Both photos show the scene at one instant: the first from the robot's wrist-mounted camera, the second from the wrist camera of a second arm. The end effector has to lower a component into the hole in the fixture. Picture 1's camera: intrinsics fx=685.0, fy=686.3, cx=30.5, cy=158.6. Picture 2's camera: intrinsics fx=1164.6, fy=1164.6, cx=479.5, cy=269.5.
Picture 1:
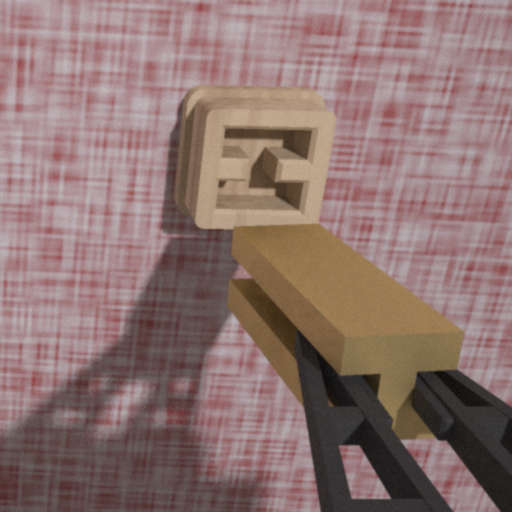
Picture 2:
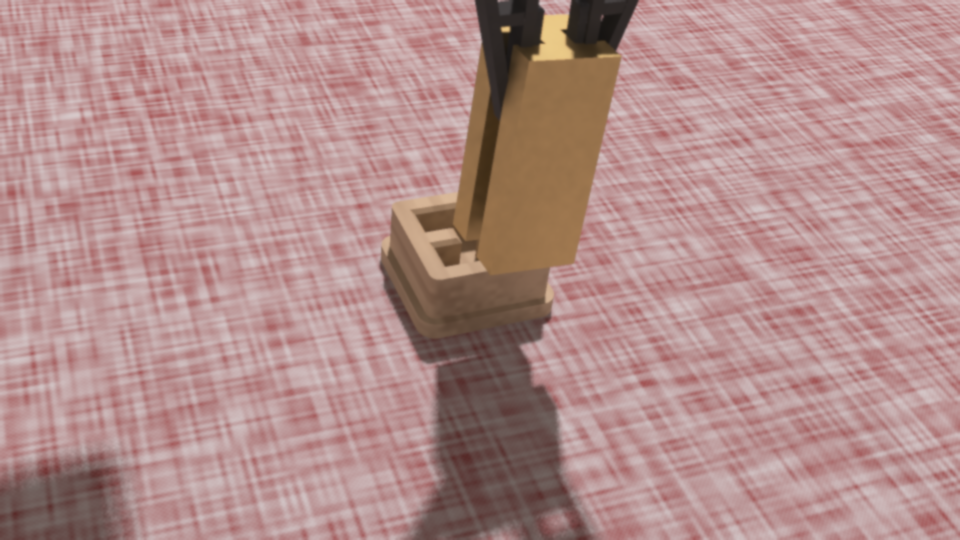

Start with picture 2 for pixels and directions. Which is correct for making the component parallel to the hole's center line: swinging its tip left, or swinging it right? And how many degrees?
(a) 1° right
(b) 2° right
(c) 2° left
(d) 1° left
b

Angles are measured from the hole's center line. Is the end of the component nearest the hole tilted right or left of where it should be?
left

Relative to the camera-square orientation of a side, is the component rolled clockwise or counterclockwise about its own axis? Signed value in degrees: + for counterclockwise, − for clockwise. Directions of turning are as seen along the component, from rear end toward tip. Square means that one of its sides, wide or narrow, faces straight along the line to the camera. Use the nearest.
+31

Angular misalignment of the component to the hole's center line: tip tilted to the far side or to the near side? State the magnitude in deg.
Near side, 5°

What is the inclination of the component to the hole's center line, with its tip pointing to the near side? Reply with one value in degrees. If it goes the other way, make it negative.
+5

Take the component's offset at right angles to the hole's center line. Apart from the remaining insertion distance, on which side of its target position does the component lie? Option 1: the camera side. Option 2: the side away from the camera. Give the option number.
1

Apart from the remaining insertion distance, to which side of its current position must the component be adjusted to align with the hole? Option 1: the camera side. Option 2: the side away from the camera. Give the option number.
2
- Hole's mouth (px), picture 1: (264, 171)
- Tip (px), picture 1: (272, 265)
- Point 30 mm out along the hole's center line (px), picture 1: (312, 224)
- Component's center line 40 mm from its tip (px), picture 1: (366, 359)
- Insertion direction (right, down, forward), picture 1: [0.00, -0.33, 0.94]
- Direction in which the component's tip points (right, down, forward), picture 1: [-0.08, -0.27, 0.96]
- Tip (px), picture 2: (512, 243)
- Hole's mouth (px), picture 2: (470, 230)
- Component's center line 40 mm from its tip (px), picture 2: (544, 77)
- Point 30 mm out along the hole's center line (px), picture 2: (482, 122)
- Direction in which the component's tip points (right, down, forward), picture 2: [-0.14, 0.82, 0.56]
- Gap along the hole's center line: 10.5 mm
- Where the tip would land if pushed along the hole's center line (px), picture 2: (507, 280)
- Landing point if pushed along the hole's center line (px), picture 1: (258, 245)
